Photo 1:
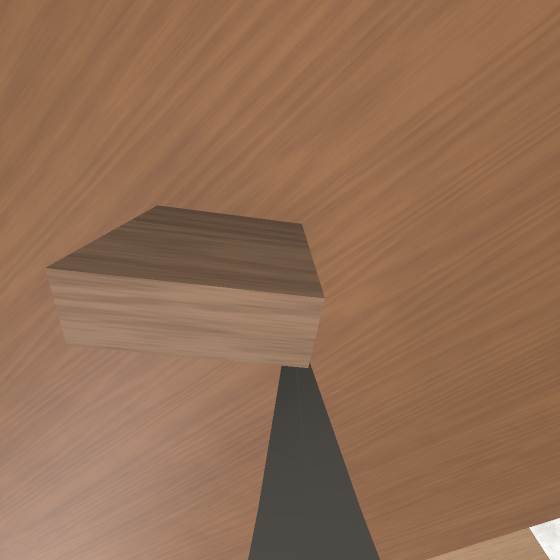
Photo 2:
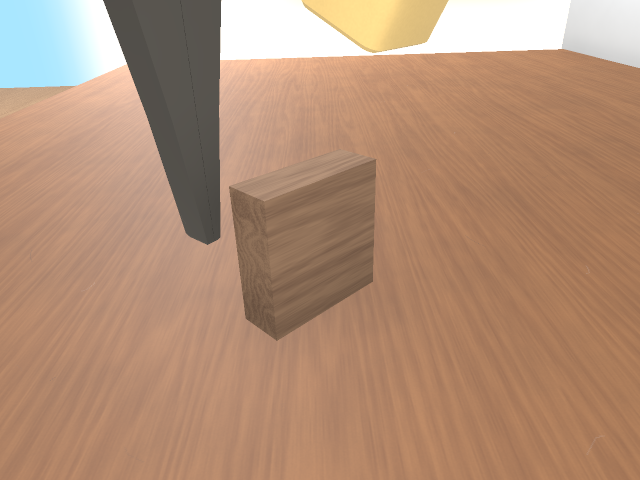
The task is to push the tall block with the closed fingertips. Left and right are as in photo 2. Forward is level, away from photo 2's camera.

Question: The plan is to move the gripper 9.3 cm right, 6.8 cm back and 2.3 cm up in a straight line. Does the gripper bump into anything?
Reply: Yes
